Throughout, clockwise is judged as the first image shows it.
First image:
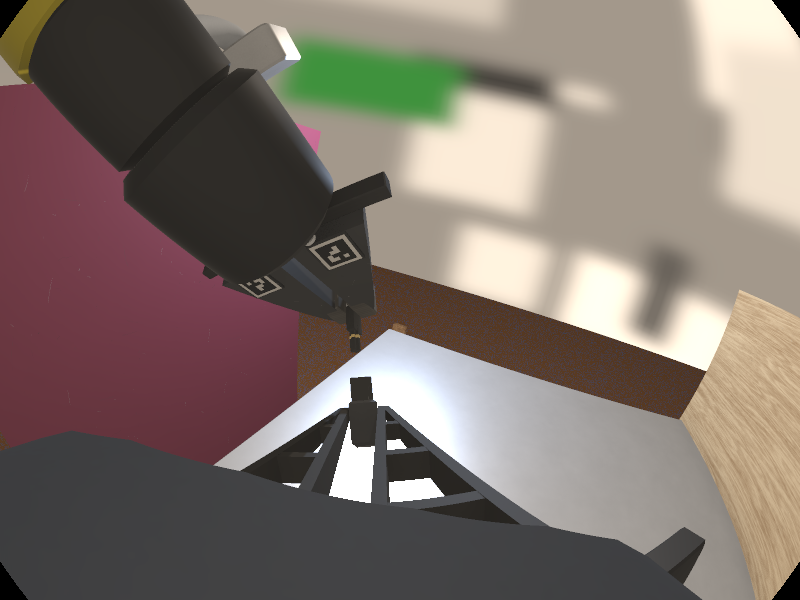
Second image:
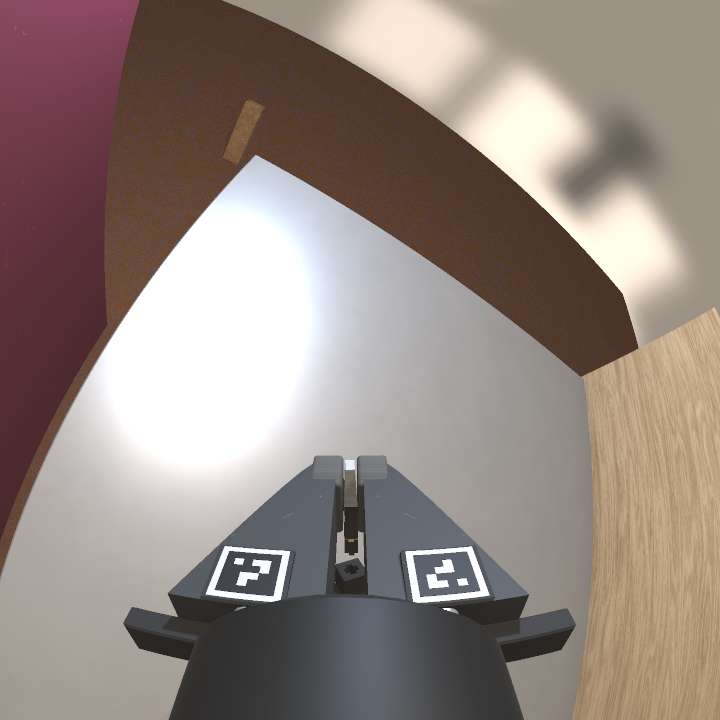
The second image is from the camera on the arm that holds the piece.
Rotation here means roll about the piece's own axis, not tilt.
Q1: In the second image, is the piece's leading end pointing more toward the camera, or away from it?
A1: away

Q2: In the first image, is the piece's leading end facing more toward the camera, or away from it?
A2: toward
